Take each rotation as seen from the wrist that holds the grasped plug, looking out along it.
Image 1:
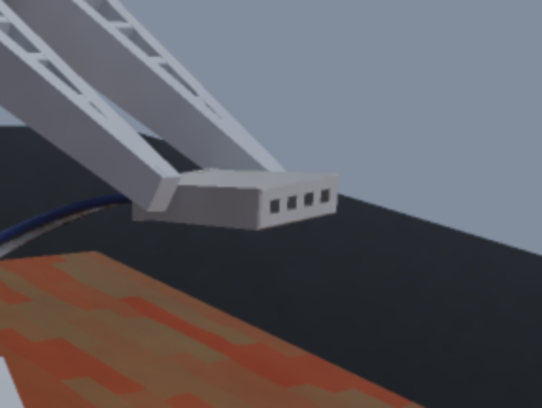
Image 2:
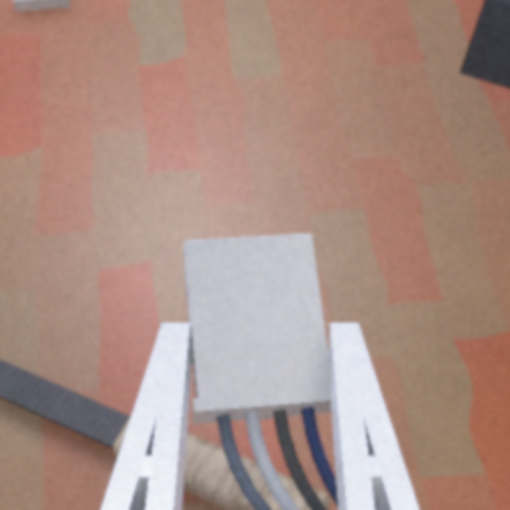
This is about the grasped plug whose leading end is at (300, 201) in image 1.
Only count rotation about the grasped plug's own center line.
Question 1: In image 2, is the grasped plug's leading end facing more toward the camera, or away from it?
away
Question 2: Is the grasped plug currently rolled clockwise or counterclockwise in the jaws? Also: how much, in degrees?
6 degrees clockwise
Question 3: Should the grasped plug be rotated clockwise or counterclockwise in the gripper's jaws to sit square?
counterclockwise
